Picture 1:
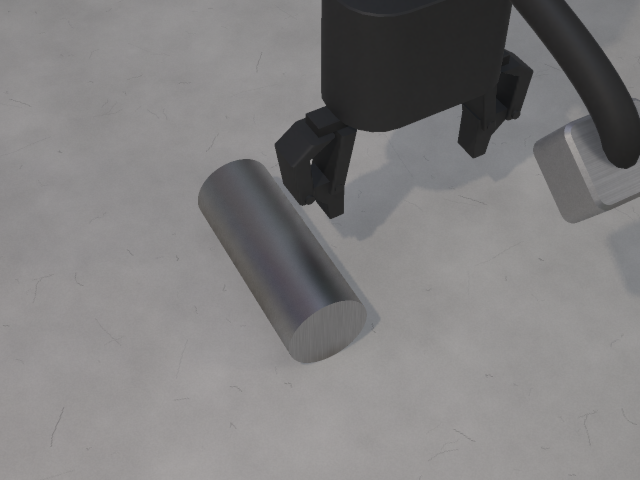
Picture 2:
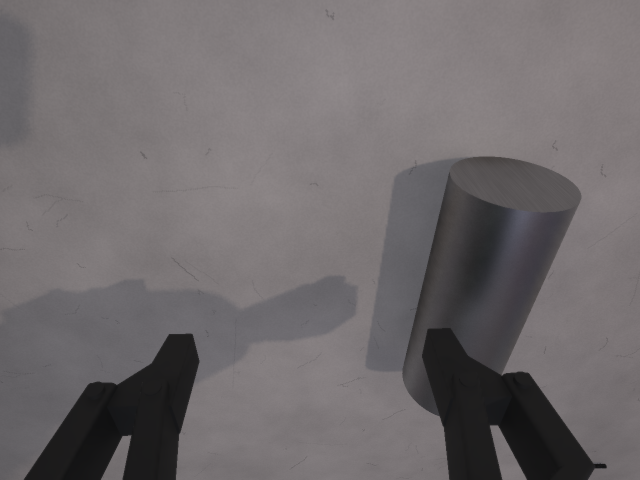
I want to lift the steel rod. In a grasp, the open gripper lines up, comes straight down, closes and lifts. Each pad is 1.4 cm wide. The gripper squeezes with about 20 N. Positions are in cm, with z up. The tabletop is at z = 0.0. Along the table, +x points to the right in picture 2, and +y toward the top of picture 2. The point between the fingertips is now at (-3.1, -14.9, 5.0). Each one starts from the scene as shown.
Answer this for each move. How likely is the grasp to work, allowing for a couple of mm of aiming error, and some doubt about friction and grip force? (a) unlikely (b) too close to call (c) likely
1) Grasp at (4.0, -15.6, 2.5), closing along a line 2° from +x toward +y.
b
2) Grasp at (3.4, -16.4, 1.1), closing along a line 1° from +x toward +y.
c
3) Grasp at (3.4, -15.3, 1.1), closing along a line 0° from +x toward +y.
c
